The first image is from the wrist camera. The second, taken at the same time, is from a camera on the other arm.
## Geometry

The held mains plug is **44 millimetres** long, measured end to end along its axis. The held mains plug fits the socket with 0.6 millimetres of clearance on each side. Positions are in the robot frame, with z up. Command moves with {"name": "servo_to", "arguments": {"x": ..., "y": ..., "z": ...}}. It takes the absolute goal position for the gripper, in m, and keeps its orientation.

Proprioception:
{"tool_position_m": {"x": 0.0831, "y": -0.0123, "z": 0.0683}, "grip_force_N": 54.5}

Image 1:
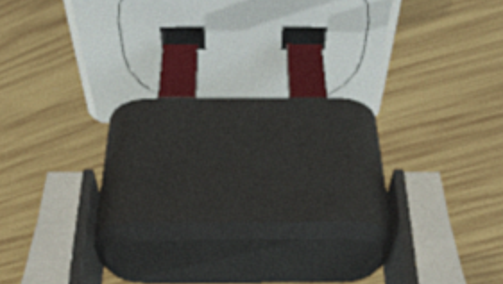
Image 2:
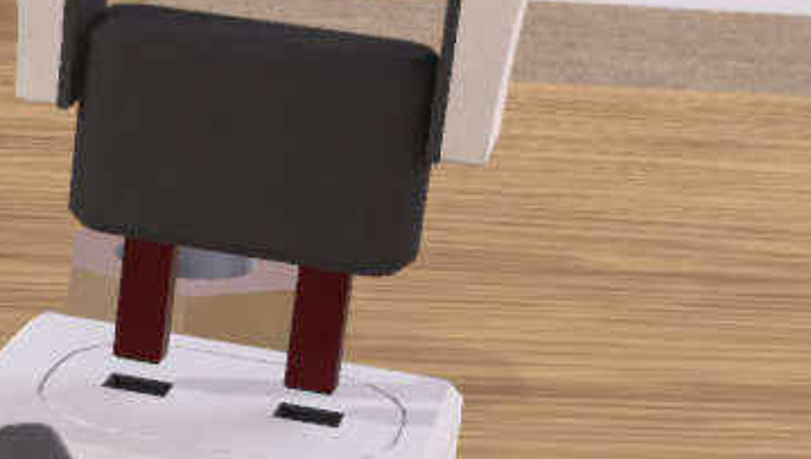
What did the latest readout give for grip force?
54.5 N
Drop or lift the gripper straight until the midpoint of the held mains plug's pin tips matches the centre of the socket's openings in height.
{"name": "servo_to", "arguments": {"x": 0.0831, "y": -0.0123, "z": 0.0648}}
